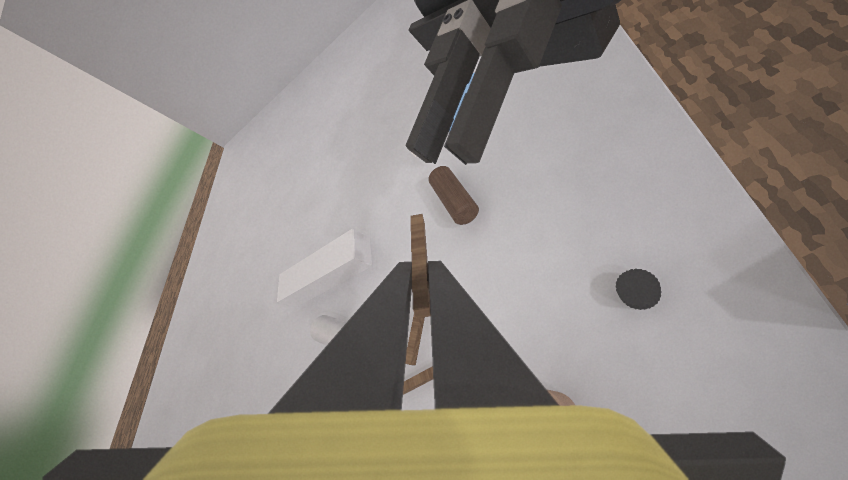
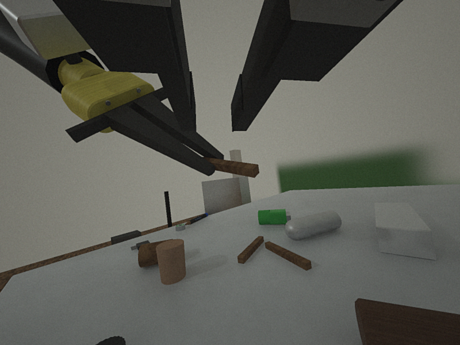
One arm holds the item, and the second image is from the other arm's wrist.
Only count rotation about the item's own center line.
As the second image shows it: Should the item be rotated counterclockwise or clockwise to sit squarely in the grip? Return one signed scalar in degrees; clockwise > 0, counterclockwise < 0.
-9
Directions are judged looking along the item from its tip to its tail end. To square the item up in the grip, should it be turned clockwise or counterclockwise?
counterclockwise
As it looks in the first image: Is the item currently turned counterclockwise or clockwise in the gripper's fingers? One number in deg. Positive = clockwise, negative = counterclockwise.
-9
